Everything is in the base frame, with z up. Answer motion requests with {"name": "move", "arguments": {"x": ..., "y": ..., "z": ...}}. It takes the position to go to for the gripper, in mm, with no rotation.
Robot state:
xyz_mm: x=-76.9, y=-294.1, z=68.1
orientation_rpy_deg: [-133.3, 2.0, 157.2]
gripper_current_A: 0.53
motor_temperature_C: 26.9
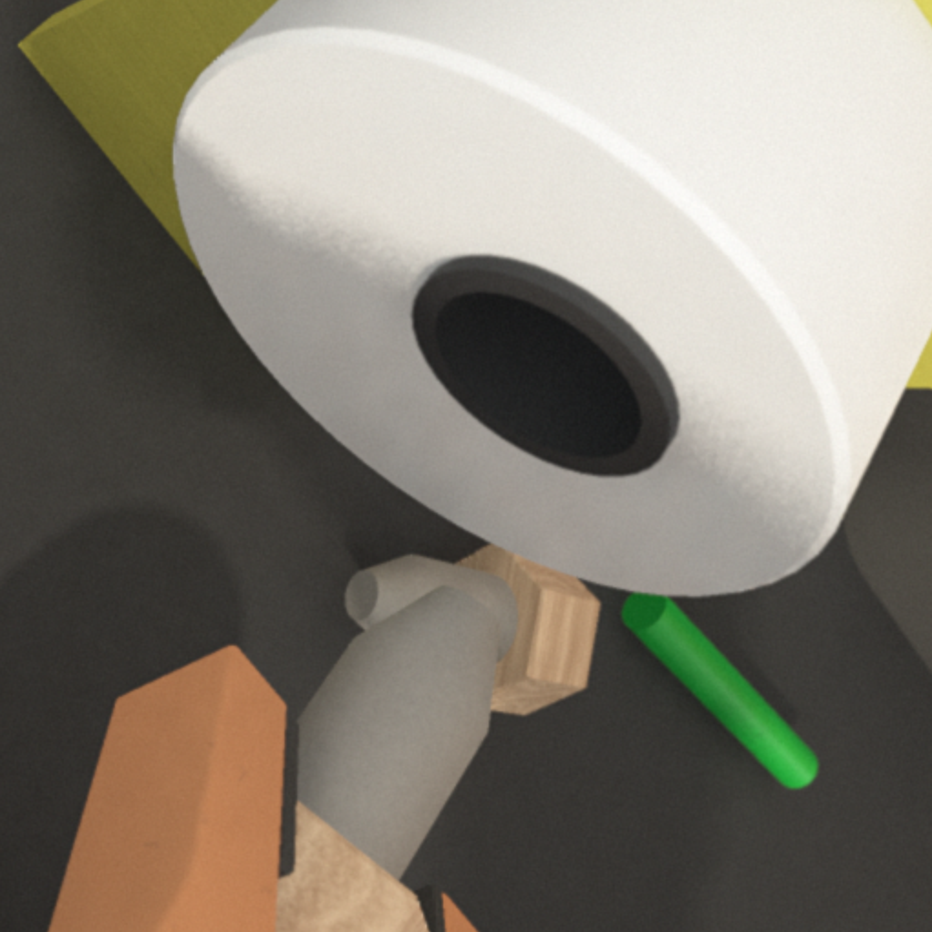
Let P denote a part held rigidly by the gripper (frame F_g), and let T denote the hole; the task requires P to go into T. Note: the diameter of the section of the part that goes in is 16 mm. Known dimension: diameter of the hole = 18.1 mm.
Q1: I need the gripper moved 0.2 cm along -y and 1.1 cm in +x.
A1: {"name": "move", "arguments": {"x": -65.9, "y": -296.1, "z": 68.1}}
